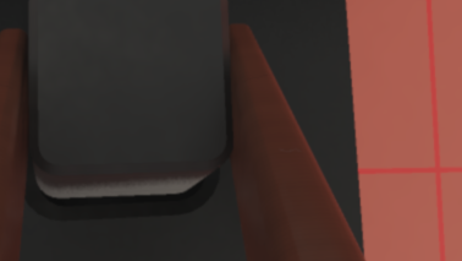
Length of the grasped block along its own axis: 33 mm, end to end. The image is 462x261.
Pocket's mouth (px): (118, 117)
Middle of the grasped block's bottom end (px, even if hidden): (116, 116)
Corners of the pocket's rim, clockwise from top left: (33, 38), (199, 30), (206, 198), (34, 207)
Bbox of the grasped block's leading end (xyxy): [42, 44, 190, 191]
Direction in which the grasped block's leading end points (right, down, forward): [-0.17, 0.23, 0.96]
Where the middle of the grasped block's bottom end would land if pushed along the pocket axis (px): (118, 118)
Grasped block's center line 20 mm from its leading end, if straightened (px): (92, 90)

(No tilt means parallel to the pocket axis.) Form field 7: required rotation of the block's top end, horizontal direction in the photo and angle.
Left, 10.5°

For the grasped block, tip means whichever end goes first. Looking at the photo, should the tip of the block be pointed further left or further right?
It should be pointed further right.
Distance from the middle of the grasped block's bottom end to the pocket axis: 0 mm
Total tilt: 10.5 degrees
